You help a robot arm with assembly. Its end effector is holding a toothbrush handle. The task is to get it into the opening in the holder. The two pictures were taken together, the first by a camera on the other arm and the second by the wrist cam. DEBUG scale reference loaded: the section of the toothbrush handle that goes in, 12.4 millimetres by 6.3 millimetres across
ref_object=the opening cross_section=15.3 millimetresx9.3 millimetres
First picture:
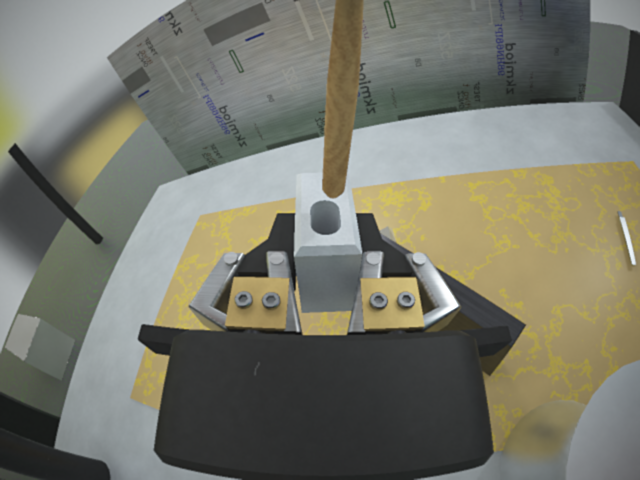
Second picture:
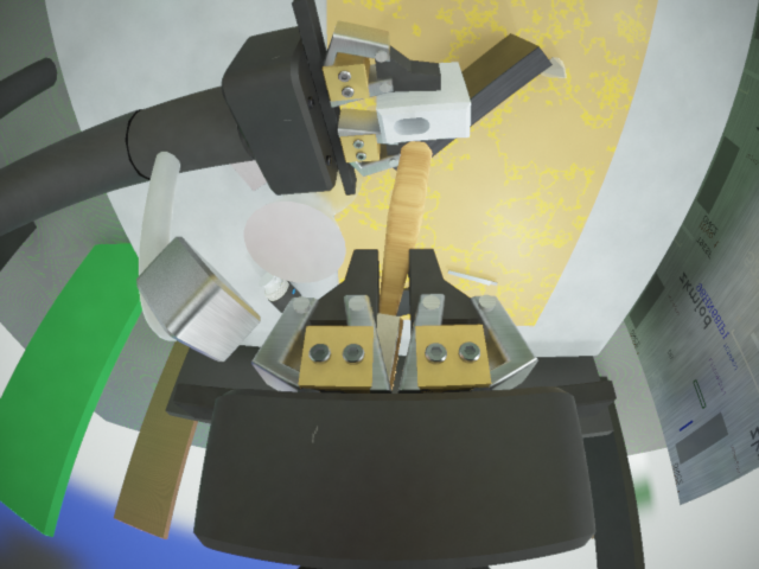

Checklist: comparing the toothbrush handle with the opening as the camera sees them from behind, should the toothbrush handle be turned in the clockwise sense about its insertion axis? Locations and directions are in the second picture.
No
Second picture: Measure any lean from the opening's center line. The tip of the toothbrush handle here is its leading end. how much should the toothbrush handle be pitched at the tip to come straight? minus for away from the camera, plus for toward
-2°
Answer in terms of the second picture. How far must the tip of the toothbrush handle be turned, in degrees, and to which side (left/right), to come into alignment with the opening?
10 degrees, left
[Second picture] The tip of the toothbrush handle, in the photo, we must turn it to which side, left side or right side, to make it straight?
left
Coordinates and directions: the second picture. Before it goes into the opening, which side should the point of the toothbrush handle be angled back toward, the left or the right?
It should be angled back toward the left.
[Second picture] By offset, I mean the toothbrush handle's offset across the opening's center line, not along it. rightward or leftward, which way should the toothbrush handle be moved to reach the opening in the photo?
leftward
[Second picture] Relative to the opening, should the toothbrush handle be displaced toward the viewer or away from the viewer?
Toward the viewer
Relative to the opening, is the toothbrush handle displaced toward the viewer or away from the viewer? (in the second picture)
Away from the viewer
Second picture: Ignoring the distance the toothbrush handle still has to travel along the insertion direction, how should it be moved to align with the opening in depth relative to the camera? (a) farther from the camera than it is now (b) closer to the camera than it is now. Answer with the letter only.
b
